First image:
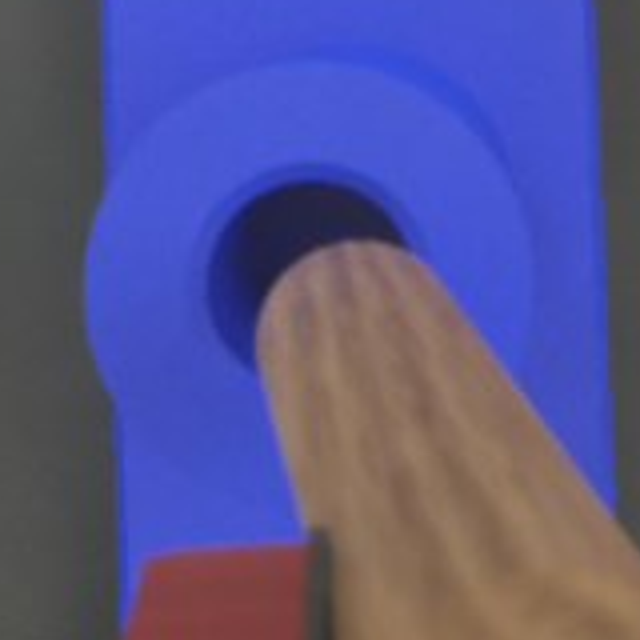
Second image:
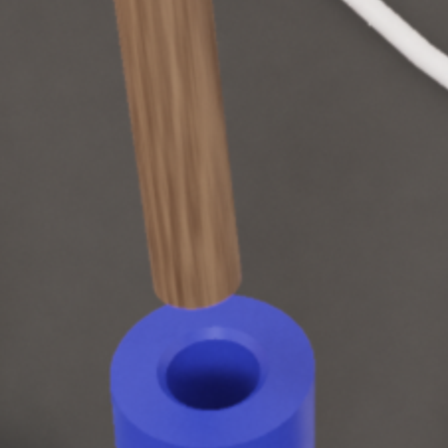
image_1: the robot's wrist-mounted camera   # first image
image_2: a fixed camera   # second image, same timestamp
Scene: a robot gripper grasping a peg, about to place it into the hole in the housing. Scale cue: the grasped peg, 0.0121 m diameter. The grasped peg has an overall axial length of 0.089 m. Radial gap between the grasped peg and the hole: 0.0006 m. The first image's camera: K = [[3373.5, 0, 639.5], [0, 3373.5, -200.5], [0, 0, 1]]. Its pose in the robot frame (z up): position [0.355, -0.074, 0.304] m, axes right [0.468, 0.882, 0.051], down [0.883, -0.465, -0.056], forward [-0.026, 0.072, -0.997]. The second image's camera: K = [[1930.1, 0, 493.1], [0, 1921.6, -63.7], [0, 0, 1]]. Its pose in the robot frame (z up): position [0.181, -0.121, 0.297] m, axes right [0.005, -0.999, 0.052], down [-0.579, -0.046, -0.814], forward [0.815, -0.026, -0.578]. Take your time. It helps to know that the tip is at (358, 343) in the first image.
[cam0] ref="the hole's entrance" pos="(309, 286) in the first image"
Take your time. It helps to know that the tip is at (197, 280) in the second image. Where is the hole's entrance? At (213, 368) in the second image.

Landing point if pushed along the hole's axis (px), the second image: (201, 348)
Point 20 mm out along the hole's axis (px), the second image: (208, 267)
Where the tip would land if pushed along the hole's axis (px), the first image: (365, 320)
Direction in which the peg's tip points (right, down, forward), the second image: [0.02, 0.86, 0.50]
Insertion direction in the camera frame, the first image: [-0.05, 0.06, 1.00]
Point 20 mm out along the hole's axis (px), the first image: (293, 316)

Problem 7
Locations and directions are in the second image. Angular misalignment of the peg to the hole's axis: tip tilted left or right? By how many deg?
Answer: Right, 3°

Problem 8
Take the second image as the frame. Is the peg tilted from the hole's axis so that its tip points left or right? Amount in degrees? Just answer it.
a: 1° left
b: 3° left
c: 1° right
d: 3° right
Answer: d
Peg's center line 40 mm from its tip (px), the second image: (168, 39)

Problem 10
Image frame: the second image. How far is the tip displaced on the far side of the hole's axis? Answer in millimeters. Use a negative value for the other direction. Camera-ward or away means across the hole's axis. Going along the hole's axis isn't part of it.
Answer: 3.9

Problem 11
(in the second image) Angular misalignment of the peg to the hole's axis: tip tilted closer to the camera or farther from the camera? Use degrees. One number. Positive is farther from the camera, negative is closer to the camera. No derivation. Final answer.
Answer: -6

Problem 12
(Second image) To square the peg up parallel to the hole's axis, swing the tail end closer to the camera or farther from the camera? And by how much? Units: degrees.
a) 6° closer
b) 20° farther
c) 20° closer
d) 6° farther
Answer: a
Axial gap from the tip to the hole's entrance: 13.8 mm

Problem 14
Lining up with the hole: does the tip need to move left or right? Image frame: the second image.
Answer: Right

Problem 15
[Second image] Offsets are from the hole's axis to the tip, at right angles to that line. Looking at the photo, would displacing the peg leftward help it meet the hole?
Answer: No
